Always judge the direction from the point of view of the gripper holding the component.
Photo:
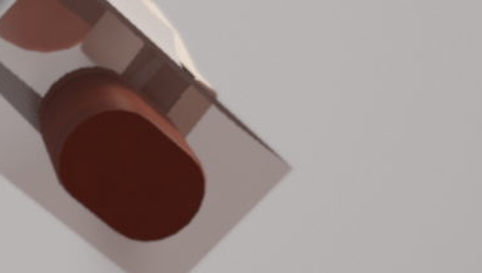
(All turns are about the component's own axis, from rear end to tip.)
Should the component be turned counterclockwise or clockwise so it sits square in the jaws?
Clockwise
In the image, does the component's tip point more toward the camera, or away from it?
Toward
